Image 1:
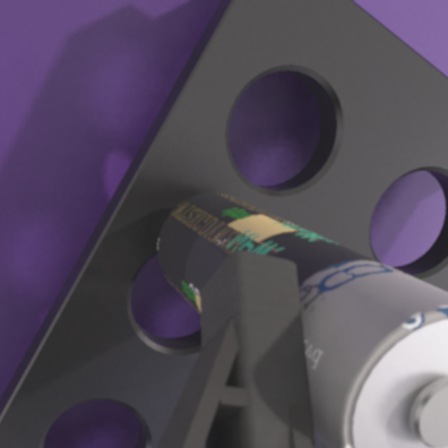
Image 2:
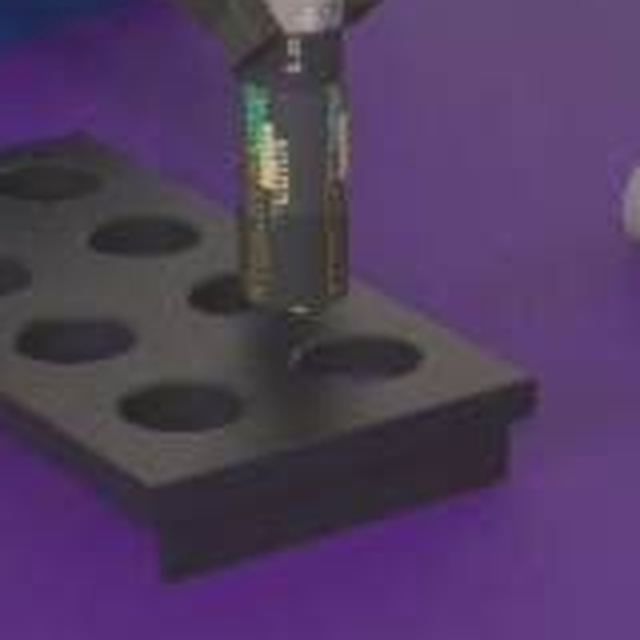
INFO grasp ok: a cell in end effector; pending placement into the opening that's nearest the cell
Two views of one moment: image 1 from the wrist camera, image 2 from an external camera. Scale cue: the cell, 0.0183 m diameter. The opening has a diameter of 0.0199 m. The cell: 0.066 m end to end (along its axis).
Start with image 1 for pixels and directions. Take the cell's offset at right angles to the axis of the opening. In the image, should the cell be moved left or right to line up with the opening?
Left

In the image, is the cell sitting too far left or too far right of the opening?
Right

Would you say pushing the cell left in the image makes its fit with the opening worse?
No

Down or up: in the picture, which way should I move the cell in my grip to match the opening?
down
